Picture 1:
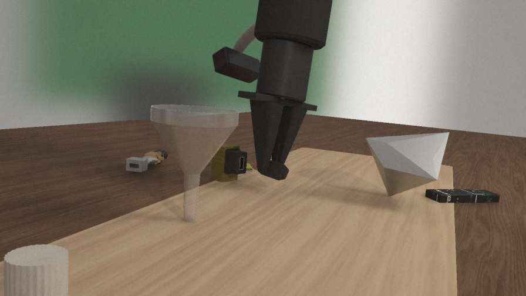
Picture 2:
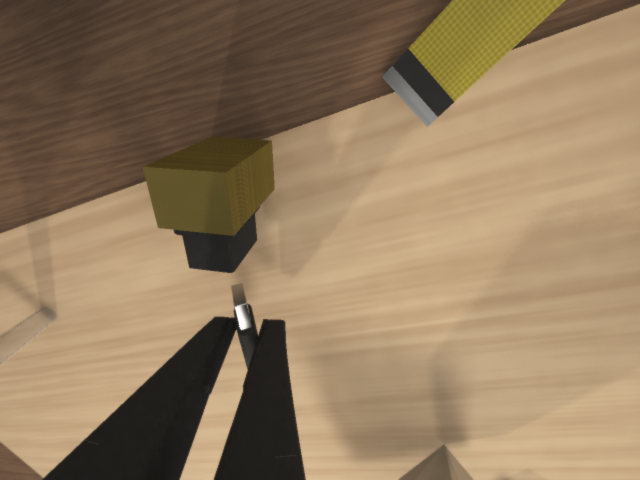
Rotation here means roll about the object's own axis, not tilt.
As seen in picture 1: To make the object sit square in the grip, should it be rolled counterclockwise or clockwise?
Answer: Counterclockwise
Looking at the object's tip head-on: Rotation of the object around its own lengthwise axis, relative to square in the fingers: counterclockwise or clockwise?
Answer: Counterclockwise
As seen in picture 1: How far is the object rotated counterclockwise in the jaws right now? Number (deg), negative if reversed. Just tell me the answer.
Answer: -22
